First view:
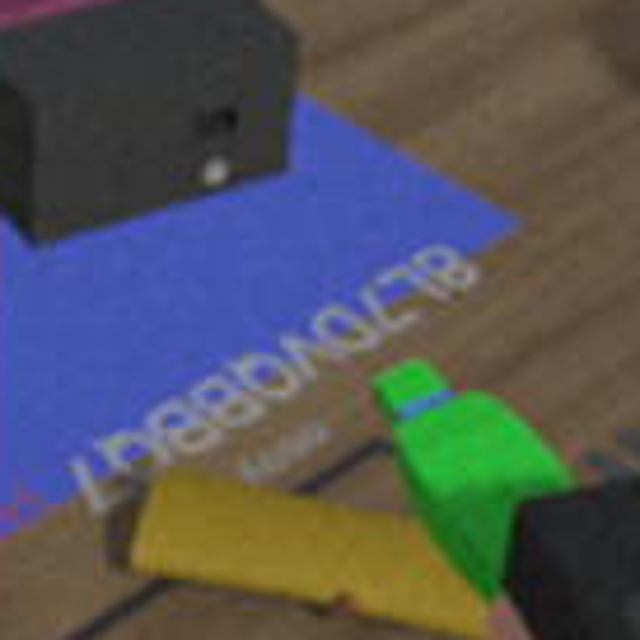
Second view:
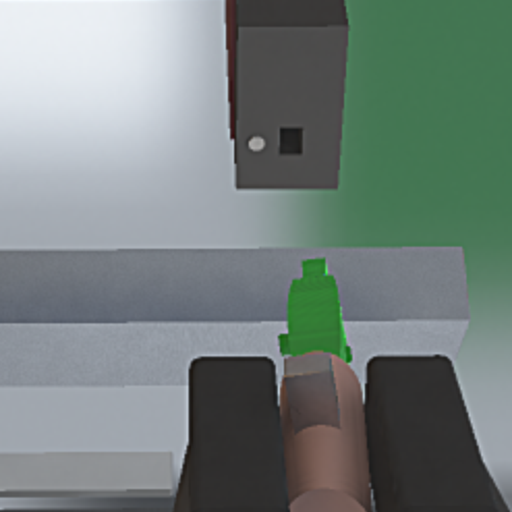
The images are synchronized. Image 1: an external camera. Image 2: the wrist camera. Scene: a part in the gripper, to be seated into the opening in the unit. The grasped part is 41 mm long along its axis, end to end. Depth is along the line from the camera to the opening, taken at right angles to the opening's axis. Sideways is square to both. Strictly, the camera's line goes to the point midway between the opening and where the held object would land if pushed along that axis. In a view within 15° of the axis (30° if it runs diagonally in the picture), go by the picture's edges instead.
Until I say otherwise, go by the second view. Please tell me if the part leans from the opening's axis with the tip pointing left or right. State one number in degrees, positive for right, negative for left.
2

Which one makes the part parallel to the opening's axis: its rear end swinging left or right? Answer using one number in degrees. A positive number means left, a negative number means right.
-2

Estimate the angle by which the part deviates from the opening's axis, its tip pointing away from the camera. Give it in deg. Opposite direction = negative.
4

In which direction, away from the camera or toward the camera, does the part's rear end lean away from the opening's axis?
Toward

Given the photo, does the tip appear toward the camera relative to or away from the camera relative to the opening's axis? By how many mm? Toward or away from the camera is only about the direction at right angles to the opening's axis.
Toward, 5.4 mm

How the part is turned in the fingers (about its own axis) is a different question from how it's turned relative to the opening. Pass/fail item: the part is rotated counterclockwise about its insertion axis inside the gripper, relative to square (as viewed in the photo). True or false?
True

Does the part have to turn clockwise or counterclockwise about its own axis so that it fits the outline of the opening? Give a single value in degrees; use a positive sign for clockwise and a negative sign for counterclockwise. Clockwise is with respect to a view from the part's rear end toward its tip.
10

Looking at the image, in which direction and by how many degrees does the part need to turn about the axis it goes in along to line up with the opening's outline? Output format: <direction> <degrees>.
clockwise 10
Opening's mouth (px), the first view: (216, 126)
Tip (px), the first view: (397, 380)
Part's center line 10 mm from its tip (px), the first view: (470, 472)
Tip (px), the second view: (315, 272)
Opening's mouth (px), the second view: (290, 142)
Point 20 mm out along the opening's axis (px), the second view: (299, 234)
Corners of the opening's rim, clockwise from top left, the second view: (280, 128), (301, 128), (300, 155), (279, 155)
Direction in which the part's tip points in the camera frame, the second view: [0.03, -0.57, 0.82]
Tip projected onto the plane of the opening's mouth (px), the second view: (297, 105)
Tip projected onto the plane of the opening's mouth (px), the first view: (158, 135)
